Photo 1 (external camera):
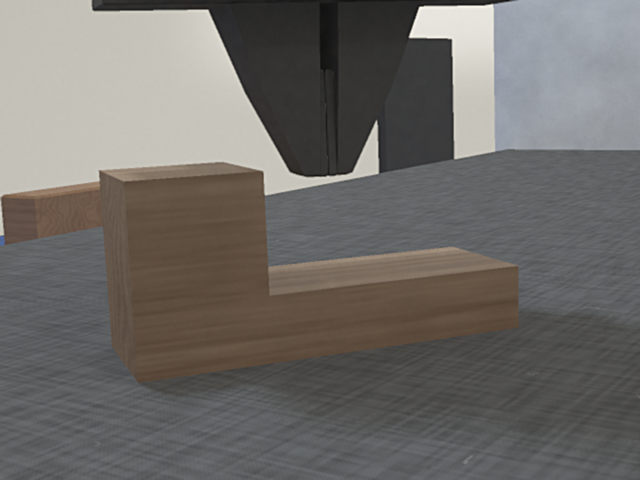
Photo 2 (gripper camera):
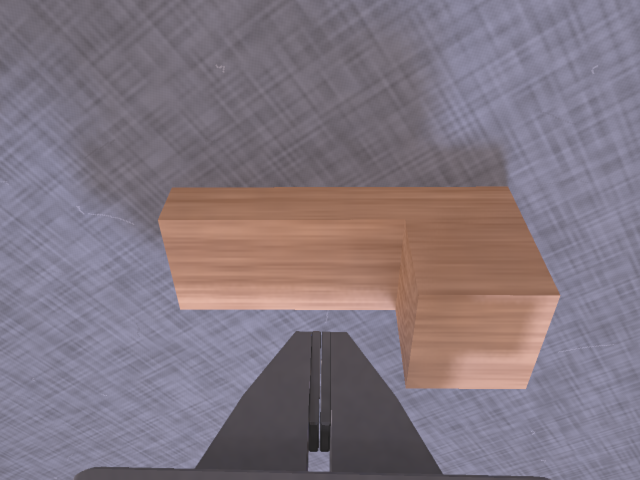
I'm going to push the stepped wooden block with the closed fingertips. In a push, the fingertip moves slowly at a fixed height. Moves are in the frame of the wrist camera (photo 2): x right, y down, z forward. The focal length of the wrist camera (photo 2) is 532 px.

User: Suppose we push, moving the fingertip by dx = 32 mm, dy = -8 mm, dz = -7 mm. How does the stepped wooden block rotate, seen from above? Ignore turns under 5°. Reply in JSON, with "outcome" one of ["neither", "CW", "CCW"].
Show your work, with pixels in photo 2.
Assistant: The push goes from [321, 345] to [442, 321].
In photo 2, it goes mostly right.
The center of mass is at [381, 268]. Projected to the push's height, it's at [388, 332].
The push's line passes through the center of mass.
Pushing right, through the center of mass, slides it with almost no turn.
Answer: {"outcome": "neither"}
